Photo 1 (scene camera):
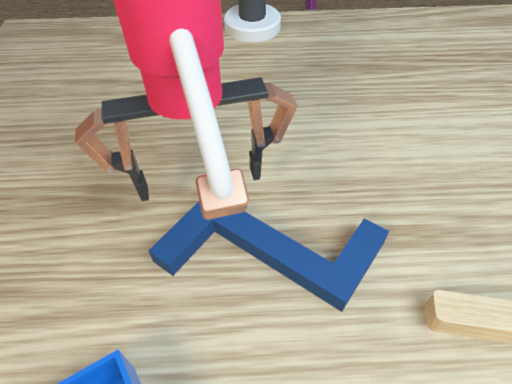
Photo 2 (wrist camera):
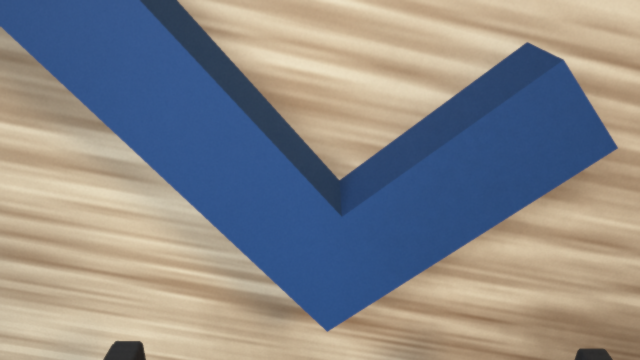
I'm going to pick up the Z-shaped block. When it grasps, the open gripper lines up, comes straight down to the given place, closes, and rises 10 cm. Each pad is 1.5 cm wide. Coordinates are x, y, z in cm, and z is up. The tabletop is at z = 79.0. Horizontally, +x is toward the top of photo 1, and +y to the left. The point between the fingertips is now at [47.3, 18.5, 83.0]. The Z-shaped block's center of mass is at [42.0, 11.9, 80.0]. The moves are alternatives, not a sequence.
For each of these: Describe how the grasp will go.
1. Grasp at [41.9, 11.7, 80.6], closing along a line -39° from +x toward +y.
It's held firmly, and lifts cleanly.
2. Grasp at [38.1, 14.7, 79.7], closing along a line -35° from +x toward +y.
A finger hits the Z-shaped block on the way in.
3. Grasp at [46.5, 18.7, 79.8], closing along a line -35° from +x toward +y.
A finger hits the Z-shaped block on the way in.
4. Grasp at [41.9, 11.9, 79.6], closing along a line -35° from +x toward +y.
It's held firmly, and lifts cleanly.
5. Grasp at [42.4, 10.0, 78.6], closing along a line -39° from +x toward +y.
A finger hits the table on the way in.
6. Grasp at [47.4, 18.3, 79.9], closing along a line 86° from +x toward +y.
It slips out as the fingers close.
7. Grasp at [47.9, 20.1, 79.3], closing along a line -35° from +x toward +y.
The fingers miss it, and close on air.
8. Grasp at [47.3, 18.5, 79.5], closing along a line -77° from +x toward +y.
It slips out as the fingers close.
